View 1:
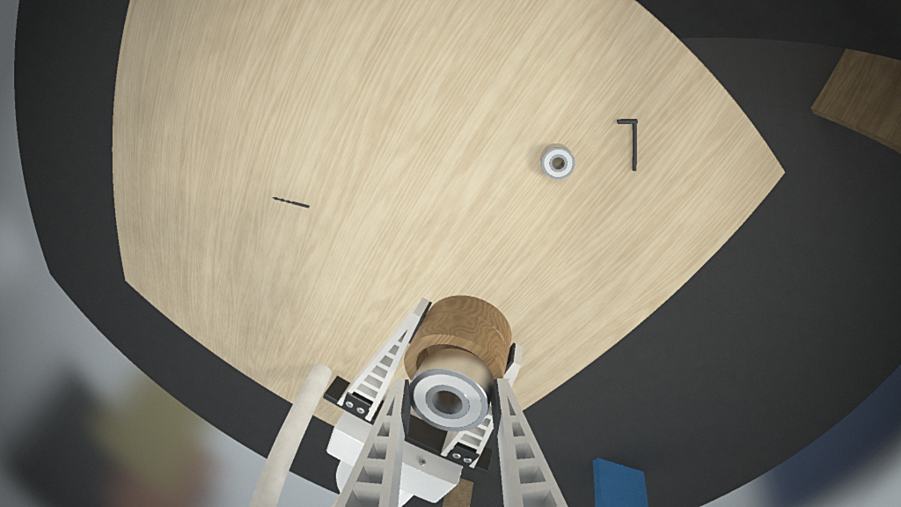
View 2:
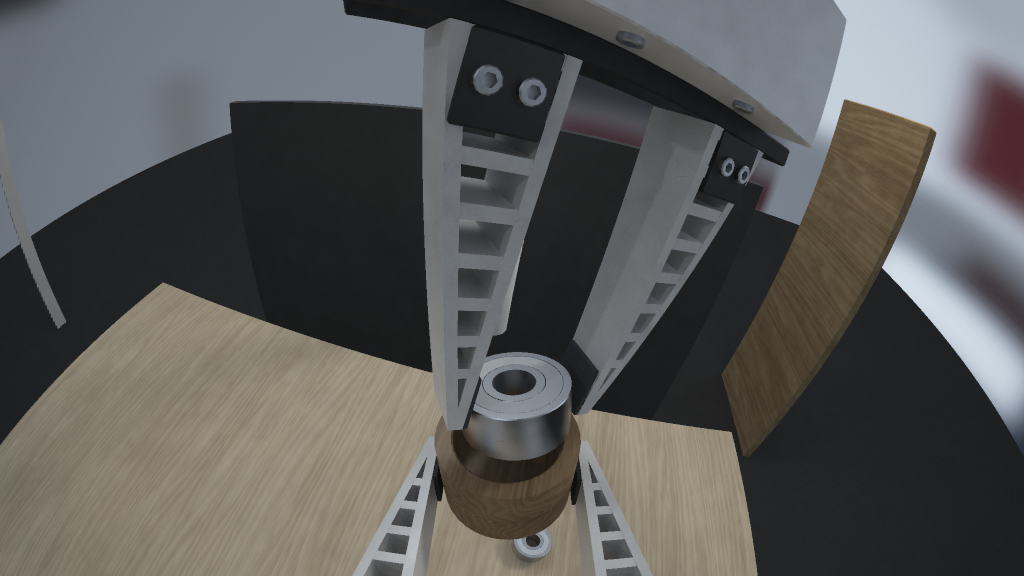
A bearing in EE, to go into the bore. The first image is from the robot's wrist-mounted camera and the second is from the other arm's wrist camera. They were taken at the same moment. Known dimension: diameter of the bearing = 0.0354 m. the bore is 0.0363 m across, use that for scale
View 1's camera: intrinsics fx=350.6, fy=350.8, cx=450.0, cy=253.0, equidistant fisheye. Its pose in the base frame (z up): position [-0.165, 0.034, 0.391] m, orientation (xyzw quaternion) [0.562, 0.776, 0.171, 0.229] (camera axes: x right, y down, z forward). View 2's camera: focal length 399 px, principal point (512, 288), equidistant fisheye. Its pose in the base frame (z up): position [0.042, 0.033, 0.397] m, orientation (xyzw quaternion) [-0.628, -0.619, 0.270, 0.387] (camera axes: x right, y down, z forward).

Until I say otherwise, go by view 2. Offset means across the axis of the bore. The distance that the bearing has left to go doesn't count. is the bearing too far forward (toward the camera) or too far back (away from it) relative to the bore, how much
too far back, 2.3 mm
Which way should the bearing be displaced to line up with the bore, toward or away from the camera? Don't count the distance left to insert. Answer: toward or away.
toward
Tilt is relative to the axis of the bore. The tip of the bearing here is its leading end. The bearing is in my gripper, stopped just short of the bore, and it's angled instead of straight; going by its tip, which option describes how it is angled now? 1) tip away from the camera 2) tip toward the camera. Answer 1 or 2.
2
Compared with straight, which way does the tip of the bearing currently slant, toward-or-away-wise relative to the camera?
Toward the camera
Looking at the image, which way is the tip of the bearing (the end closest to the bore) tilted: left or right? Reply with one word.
right
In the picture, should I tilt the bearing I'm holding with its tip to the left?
Yes
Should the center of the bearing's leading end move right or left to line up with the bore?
left
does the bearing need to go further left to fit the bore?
yes
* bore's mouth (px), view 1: (451, 373)
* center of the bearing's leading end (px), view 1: (456, 380)
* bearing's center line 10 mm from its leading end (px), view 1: (450, 394)
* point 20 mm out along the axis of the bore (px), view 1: (439, 405)
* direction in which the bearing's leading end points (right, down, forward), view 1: [0.25, -0.28, 0.93]
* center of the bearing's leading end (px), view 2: (515, 421)
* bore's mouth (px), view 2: (507, 435)
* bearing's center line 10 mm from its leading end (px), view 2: (514, 397)
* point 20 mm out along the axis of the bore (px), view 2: (507, 394)
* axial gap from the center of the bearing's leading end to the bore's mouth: 4.8 mm
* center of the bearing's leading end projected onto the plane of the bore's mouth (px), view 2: (515, 430)
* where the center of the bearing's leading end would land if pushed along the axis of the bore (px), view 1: (458, 373)
